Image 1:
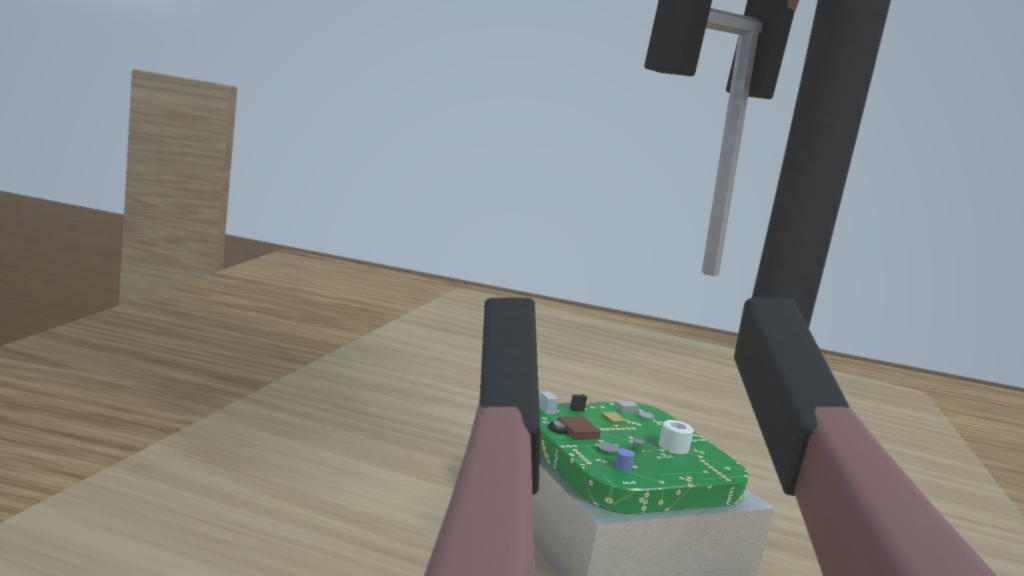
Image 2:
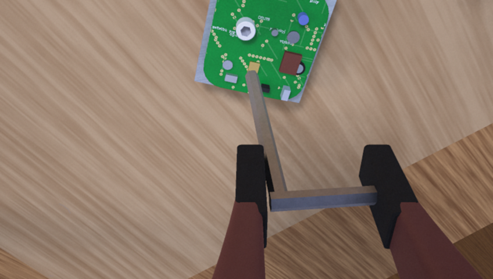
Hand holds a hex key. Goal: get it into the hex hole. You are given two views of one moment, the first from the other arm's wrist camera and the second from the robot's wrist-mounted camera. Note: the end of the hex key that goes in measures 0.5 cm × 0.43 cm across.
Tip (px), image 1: [710, 274]
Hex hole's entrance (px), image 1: [678, 425]
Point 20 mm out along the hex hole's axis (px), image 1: [692, 363]
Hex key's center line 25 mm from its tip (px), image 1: [724, 187]
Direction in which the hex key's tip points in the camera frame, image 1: [-0.10, 0.97, 0.24]
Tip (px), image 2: [251, 75]
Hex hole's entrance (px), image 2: [245, 31]
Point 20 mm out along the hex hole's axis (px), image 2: [247, 47]
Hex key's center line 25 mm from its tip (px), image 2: [259, 109]
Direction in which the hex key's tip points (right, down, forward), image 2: [-0.09, -0.58, 0.81]
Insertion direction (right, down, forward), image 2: [-0.03, -0.56, 0.83]
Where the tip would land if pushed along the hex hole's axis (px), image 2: [247, 31]
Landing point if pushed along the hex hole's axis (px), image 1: [676, 426]
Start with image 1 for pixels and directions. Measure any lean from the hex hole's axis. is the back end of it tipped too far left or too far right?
left
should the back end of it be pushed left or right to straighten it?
right
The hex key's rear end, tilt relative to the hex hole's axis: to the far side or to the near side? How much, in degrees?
2° to the near side
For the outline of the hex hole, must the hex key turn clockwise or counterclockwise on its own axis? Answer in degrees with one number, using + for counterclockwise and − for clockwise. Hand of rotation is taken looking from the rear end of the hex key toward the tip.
-14
